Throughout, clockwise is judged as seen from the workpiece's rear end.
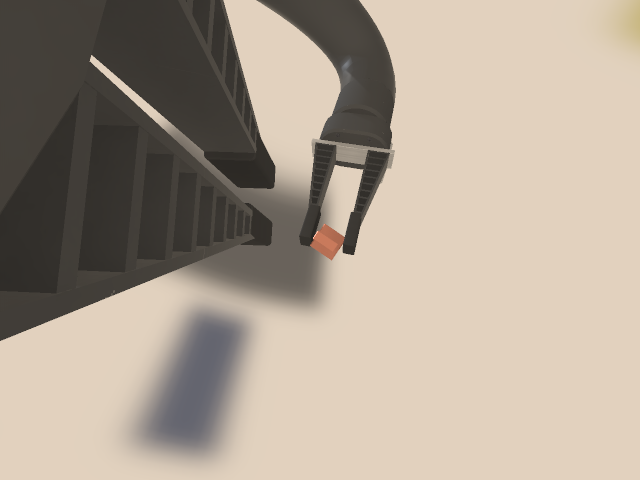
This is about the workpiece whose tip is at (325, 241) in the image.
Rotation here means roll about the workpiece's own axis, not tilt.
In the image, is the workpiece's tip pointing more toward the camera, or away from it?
toward

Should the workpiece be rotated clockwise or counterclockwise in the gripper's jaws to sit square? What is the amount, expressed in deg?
clockwise, 23.2°
